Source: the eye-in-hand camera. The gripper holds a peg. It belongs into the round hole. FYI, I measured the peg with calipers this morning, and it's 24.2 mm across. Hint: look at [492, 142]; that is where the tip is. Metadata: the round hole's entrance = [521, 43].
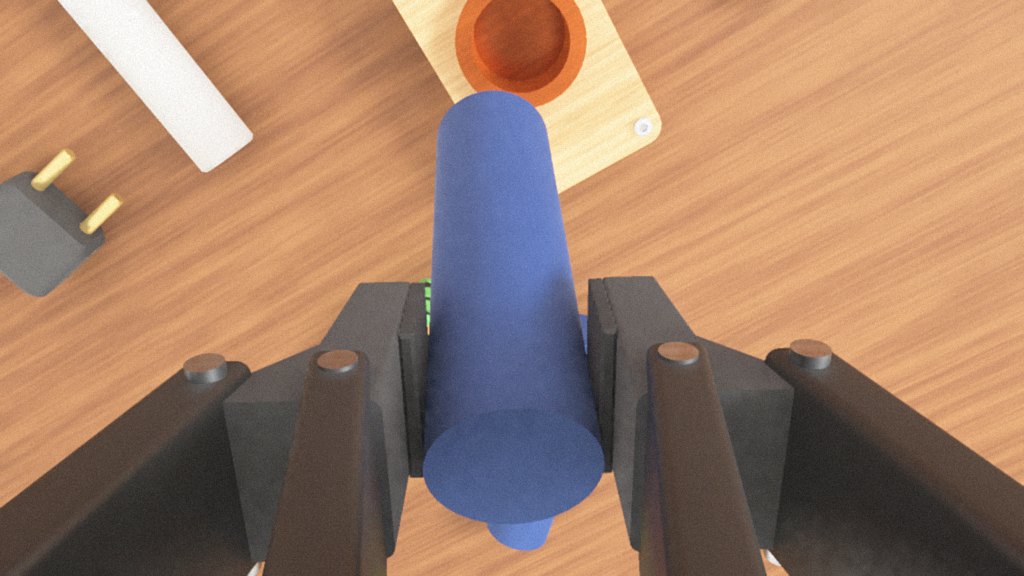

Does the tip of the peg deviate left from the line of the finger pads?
Yes
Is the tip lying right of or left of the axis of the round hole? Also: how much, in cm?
Left, 0.75 cm
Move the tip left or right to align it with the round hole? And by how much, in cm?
Right, 0.75 cm
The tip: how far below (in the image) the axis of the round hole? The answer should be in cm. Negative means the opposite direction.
1.40
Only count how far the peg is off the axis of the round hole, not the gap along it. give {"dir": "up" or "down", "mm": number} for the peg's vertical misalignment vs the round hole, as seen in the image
{"dir": "down", "mm": 14.0}
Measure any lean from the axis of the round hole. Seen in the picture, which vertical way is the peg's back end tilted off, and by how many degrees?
Down, 15°
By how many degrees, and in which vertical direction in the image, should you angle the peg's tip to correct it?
15° down
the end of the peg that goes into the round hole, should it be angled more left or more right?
right
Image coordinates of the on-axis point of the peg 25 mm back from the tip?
[496, 205]
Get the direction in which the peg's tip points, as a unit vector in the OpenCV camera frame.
[-0.05, -0.63, 0.77]
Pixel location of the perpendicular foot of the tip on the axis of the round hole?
[527, 76]
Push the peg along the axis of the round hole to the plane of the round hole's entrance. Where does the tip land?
[493, 95]
